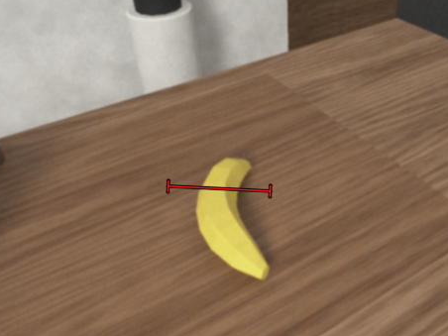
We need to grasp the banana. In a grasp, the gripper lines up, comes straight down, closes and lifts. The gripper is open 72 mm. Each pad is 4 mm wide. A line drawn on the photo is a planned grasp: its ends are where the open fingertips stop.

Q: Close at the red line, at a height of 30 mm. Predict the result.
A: The fingers miss it, and close on air.
